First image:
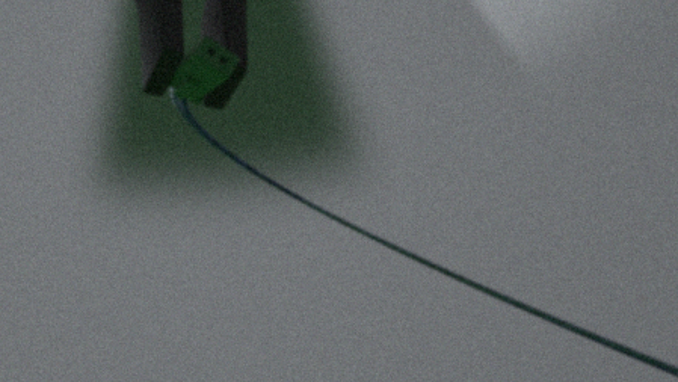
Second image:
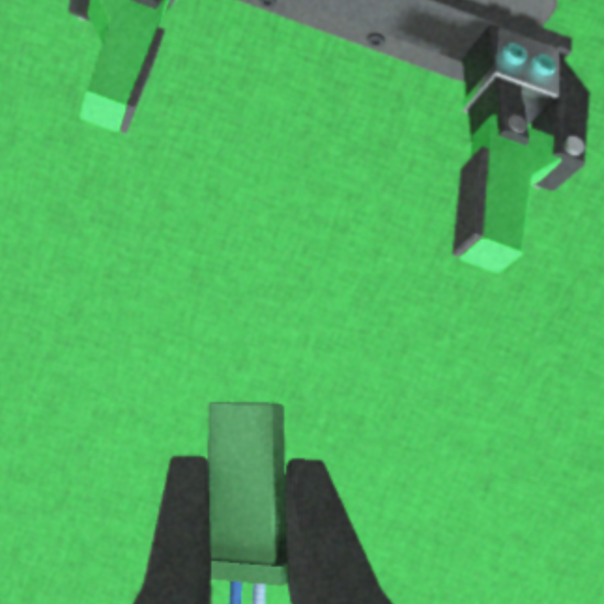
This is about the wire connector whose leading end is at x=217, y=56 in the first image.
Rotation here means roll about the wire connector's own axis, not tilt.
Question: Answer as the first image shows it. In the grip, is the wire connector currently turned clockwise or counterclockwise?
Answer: clockwise
